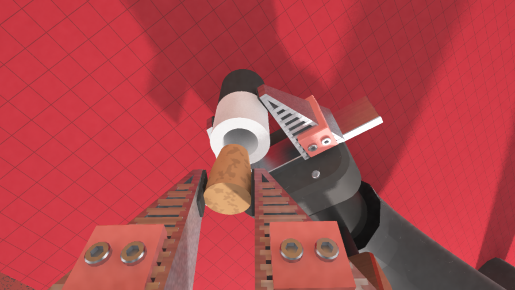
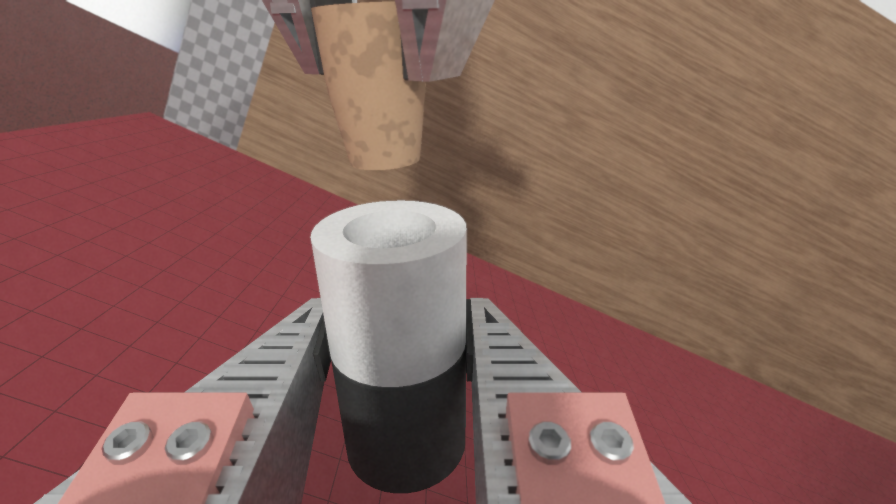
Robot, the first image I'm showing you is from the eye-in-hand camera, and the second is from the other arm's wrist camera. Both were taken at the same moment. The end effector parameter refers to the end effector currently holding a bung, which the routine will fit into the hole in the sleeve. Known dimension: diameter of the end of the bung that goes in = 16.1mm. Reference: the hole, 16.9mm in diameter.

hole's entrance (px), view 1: [240, 143]
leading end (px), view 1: [234, 155]
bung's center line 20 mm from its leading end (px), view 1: [228, 190]
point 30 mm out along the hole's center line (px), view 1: [237, 192]
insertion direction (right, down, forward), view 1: [-0.01, -0.62, 0.79]
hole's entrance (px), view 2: [389, 227]
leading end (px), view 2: [385, 160]
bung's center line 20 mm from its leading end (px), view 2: [371, 35]
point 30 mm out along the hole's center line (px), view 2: [375, 47]
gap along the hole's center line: 11.5 mm
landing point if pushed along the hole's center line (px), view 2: [390, 220]
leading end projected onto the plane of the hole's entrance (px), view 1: [235, 138]
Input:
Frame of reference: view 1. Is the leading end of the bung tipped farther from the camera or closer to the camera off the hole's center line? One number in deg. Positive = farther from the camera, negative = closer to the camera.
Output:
0
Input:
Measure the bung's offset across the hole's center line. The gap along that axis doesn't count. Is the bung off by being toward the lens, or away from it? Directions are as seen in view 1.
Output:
Toward the lens, 2.3 mm.
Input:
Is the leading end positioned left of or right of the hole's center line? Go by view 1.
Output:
left
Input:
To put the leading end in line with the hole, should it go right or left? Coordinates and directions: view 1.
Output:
right
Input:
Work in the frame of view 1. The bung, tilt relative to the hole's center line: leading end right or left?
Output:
right
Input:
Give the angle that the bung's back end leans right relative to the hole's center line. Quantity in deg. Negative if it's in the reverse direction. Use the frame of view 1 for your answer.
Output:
-2
